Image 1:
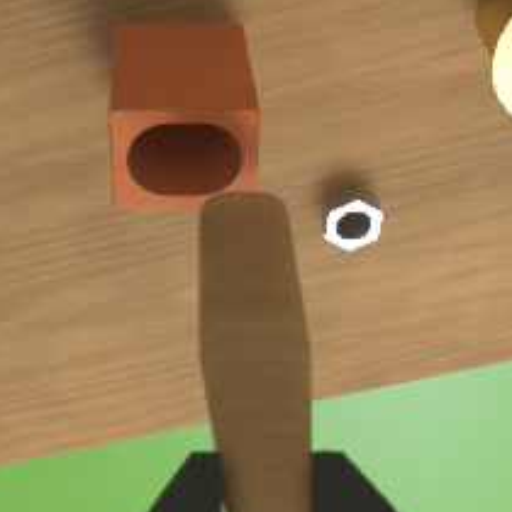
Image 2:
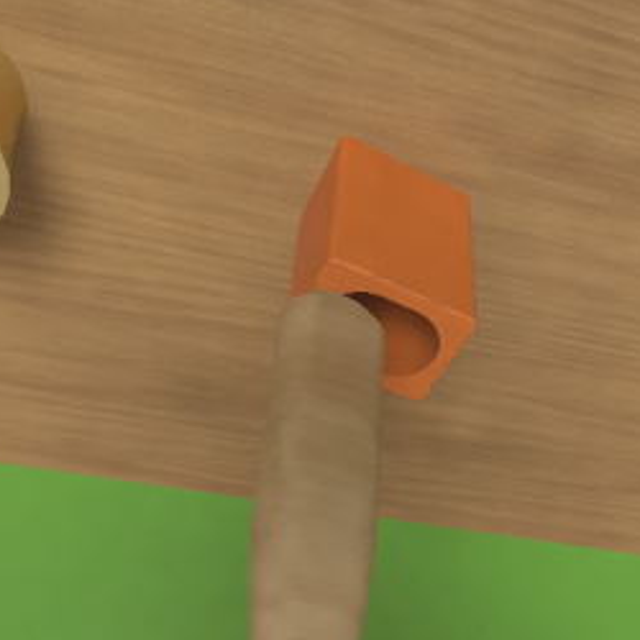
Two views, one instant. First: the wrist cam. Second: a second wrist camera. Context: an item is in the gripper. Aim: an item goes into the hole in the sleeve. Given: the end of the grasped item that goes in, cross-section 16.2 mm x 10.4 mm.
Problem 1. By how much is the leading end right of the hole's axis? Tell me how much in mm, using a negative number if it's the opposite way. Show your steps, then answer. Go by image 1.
Leading end at [242, 206], hole at [184, 160]
Gap along the axis ≈ 6.0 mm
Pushed straight in, it lands at [240, 188]
Its miss has a component of 52.4 px right
Scale that way ≈ 5.38 px/mm
Offset = 52.4 / 5.38 = 9.7 mm
Answer: 9.7
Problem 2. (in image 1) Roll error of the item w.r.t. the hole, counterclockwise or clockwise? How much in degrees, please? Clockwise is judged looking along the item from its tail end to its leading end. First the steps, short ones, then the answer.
Across its leading end, its midline runs from [216, 206] to [268, 206]
Matched to the hole, that would run from [216, 206] to [268, 206]
So it's rolled about 0°
Answer: 0°
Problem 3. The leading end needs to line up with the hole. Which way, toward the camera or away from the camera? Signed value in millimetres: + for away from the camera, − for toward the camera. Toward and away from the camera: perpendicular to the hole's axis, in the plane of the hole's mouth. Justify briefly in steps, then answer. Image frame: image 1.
Image 1: leading end at [242, 206], hole at [184, 160]
Image 2: leading end at [334, 309], hole at [378, 336]
Let g be the gap along the axis, d the offset away from image 1's camera, and s the offset to the right in image 1
s ≈ 9.7 mm
In image 1 it looks 8.8 mm out along the axis: 0.52 g + 0.85 d - 0.05 s = 8.8
In image 2 it looks -3.7 mm out along the axis: 0.64 g - 0.73 d - 0.24 s = -3.7
Solving: g = 6.1 mm, d = 7.2 mm
Answer: -7.2
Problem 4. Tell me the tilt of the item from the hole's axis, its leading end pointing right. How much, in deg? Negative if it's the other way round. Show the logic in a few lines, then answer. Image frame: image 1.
Leading end at [242, 206]
50 mm back along its center line: [258, 391]
If it were straight, that would be at [270, 410]
The difference has a component of 10.3 px left
At about 7.29 px/mm, that's 10.3 / 7.29 = 1.4 mm
Its tail end leans asin(1.4 / 50) = 2° that way, so its leading end points right
Answer: 2
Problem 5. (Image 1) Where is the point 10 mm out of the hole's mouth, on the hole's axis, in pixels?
[186, 190]
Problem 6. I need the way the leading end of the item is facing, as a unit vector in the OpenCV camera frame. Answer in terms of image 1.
[-0.03, -0.56, 0.83]
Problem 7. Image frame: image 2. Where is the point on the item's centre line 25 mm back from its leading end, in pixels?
[323, 434]
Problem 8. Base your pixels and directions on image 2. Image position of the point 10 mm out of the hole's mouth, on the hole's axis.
[376, 376]
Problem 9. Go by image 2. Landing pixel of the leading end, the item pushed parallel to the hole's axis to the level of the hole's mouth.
[336, 285]
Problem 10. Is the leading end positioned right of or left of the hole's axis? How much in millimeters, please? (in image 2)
7.3 mm left
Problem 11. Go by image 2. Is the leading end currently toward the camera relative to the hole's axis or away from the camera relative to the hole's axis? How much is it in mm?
9.6 mm toward
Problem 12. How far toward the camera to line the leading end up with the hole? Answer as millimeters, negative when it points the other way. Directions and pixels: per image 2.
-9.6
